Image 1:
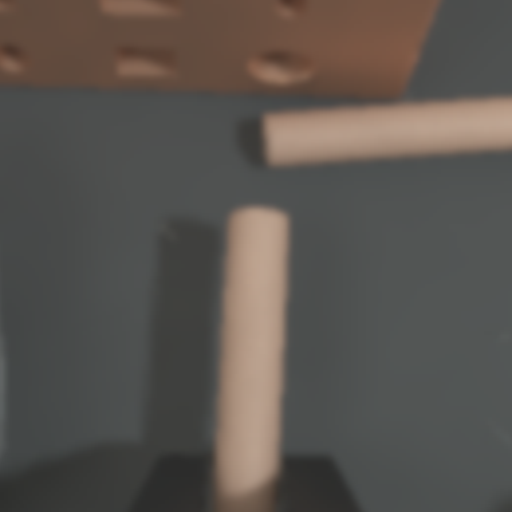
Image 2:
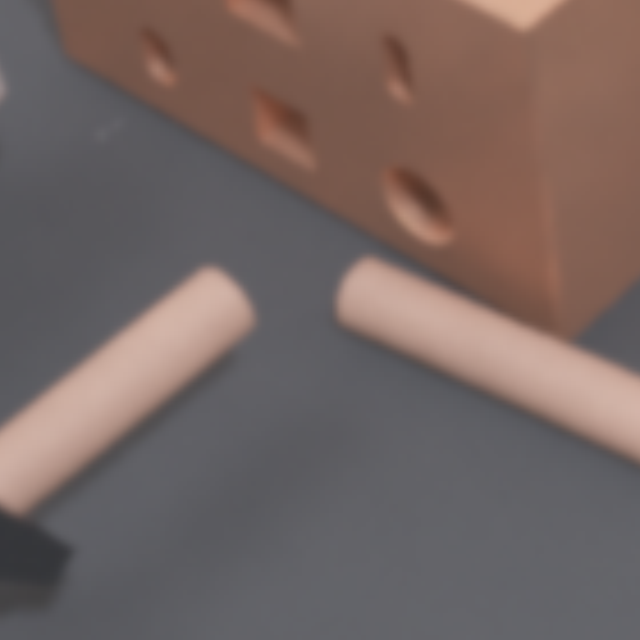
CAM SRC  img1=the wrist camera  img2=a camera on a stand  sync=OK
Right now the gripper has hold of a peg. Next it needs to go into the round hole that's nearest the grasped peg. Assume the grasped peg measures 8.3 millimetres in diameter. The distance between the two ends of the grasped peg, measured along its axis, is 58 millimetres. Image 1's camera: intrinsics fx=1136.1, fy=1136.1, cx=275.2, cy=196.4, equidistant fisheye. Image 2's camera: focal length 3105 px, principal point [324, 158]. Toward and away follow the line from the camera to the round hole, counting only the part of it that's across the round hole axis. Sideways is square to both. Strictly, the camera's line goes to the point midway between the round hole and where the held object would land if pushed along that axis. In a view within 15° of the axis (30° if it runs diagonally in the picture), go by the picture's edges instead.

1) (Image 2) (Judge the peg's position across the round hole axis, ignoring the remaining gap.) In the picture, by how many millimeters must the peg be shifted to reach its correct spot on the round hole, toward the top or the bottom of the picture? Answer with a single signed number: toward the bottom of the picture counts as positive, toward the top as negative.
+5.7 mm
